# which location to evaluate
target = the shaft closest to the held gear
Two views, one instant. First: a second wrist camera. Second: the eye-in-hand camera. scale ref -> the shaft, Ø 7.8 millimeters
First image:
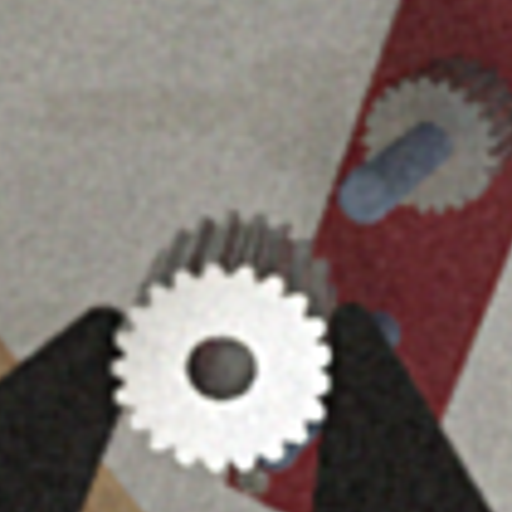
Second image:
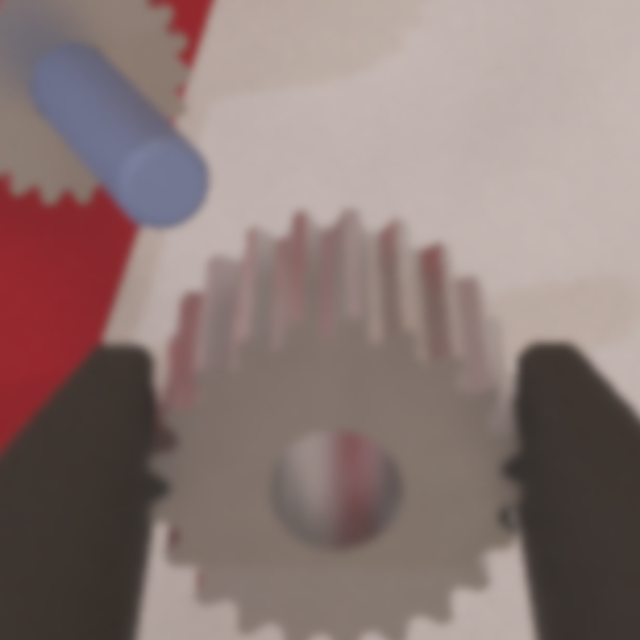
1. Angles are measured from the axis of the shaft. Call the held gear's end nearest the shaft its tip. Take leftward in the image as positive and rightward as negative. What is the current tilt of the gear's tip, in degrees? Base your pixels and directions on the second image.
-20°
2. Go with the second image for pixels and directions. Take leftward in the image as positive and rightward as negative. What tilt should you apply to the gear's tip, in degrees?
20°
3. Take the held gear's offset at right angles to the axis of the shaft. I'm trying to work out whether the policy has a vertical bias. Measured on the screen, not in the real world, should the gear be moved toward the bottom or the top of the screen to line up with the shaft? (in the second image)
Bottom
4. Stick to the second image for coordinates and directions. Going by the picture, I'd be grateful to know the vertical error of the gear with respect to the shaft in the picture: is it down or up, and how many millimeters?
Up, 1 mm
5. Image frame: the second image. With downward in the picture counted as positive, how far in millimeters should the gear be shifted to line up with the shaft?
+1 mm
